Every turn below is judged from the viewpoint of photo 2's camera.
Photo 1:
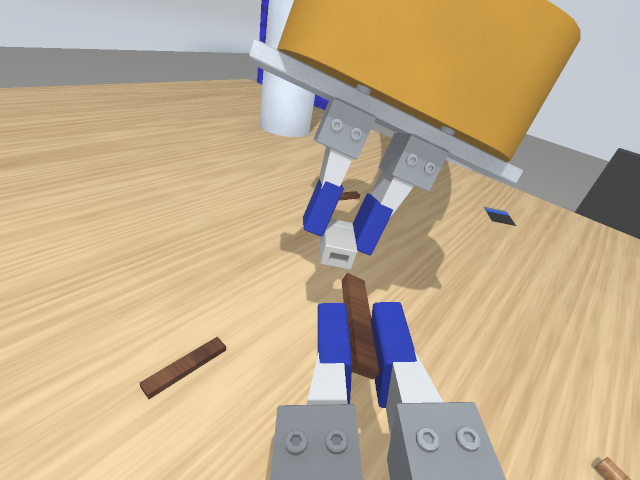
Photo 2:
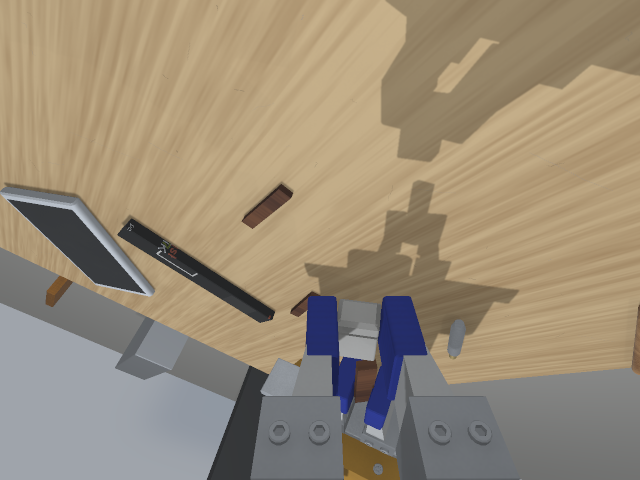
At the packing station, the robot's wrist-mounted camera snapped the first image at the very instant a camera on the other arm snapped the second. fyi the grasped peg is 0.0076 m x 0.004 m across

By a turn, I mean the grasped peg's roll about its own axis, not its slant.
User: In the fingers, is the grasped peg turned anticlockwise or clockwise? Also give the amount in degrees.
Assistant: 30° anticlockwise
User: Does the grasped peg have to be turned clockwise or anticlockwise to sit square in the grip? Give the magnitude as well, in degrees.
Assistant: 30° clockwise
